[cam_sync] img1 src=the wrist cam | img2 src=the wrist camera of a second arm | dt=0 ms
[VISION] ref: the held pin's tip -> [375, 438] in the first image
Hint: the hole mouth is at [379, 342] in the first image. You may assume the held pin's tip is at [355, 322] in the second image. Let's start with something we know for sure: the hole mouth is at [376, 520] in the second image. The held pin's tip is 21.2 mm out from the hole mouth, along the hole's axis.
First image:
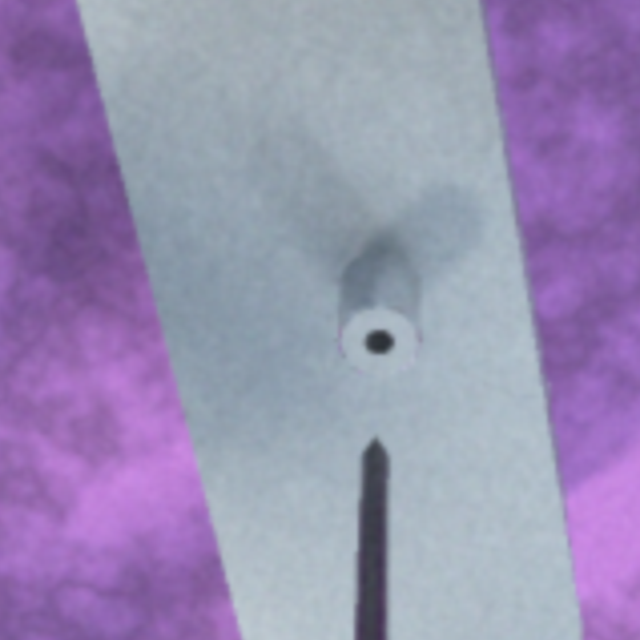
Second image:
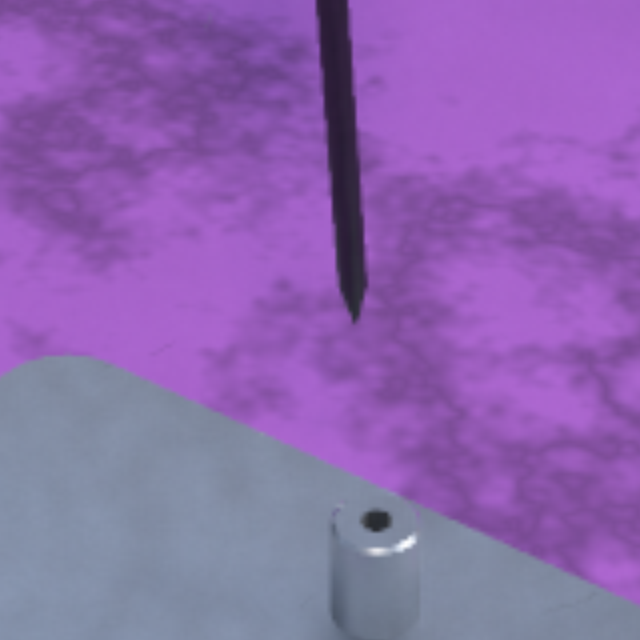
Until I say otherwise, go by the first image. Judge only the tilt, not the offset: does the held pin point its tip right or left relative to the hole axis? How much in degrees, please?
0 degrees
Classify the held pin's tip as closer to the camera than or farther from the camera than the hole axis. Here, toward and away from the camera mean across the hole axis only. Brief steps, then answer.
The first image: tip at [375, 438], hole at [379, 342]
The second image: tip at [355, 322], hole at [376, 520]
Let g be the gap along the axis, d the offset away from the first image's camera, and s the offset to the right in the first image
s ≈ -0.1 mm
In the first image it looks 8.5 mm out along the axis: 0.51 g + 0.86 d = 8.5
In the second image it looks 17.0 mm out along the axis: 0.75 g - 0.47 d + 0.47 s = 17.0
Solving: g = 21.1 mm, d = -2.6 mm
Answer: Closer
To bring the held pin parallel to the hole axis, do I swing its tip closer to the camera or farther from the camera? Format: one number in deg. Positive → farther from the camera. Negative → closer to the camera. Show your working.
If it were straight, the held pin would be seen about 33° from end-on
It's seen about 28° from end-on
Its tail end leans 33 - 28 = 5° closer to the camera, so its tip points farther from the camera
Answer: -5
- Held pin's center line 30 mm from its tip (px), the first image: [371, 629]
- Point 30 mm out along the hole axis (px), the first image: [375, 521]
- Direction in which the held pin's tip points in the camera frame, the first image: [-0.03, -0.36, 0.93]
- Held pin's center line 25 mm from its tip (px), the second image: [335, 52]
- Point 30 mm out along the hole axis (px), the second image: [379, 249]
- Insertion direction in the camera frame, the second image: [-0.10, 0.72, 0.69]
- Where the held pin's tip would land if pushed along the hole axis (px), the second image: [355, 507]
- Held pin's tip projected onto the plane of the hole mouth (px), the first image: [378, 318]
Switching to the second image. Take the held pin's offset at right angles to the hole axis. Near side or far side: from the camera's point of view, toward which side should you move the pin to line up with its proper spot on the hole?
Near side
